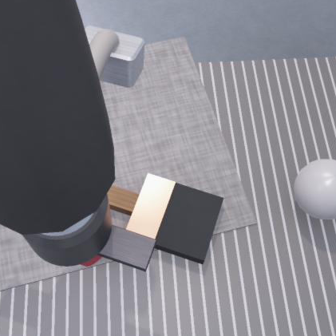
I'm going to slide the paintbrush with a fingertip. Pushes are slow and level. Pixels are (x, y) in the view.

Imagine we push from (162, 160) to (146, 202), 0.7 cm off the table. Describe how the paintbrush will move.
It slides along with almost no turn.
